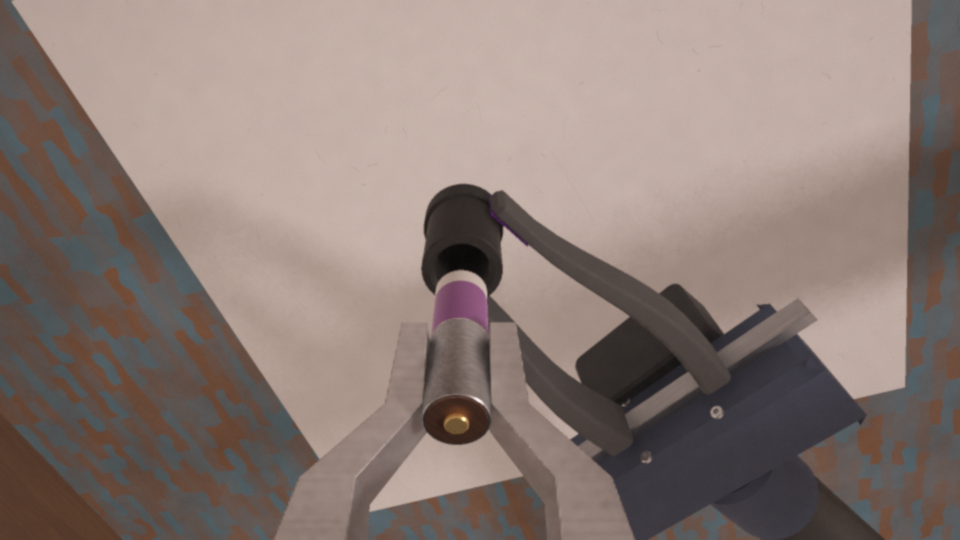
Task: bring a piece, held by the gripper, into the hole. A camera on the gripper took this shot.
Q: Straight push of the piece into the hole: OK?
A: Yes. It's lined up and straight, so guide it straight in.

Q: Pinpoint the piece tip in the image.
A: (461, 291)

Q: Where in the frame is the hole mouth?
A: (462, 271)

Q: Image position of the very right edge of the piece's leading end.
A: (486, 292)

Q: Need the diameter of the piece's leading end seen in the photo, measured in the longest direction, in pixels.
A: 51 px

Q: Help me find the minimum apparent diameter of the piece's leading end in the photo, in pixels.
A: 43 px

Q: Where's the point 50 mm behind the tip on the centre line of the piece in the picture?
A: (456, 421)

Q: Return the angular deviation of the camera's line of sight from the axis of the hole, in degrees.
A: 29.7 deg

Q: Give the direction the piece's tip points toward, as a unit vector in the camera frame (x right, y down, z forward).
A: [-0.01, -0.49, 0.87]

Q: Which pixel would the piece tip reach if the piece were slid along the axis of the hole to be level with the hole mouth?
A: (462, 271)

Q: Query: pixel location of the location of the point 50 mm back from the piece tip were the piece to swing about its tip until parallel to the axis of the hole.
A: (456, 421)

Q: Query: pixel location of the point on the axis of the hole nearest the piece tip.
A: (461, 291)

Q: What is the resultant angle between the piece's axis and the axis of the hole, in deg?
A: 0.0 deg
